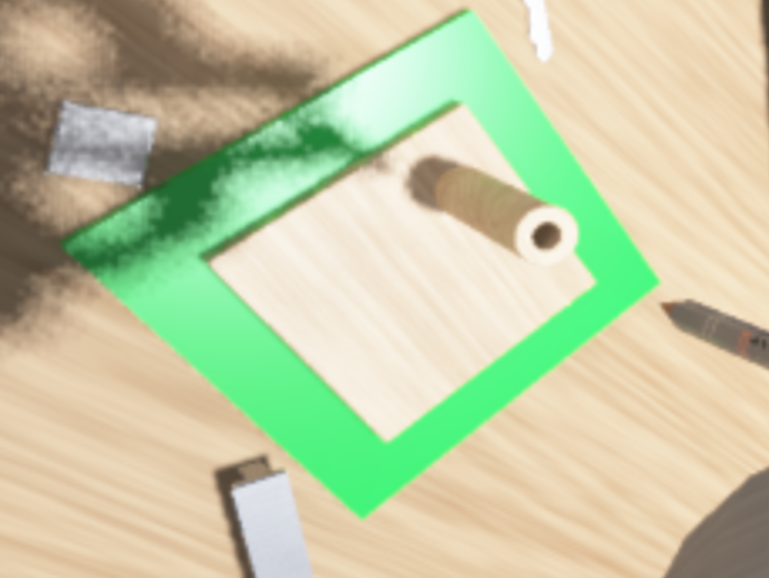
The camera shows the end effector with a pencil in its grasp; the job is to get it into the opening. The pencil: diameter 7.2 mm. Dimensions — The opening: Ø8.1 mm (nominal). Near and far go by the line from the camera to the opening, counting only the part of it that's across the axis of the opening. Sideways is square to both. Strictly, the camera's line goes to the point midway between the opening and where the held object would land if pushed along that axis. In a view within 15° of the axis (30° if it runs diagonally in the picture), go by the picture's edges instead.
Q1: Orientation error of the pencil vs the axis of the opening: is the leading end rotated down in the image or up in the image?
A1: down
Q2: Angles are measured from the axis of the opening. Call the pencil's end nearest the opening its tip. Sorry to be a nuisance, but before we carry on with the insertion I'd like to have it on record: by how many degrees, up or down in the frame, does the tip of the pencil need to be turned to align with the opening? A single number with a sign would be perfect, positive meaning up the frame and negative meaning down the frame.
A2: +3°
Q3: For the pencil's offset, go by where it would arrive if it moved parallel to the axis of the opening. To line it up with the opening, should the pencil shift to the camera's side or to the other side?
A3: the other side
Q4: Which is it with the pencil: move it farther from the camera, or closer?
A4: Move it farther from the camera, 3 mm.
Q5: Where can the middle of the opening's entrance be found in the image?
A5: (547, 236)
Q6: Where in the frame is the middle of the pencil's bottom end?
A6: (660, 304)
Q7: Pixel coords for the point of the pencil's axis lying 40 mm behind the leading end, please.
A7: (755, 344)
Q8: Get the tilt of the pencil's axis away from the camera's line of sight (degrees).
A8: 30°
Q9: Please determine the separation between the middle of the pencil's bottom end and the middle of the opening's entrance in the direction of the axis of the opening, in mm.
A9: 72 mm
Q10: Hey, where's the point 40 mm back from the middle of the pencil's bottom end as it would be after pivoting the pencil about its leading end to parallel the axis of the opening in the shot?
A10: (754, 355)
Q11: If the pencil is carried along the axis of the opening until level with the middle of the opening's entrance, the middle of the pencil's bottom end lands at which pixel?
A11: (535, 236)
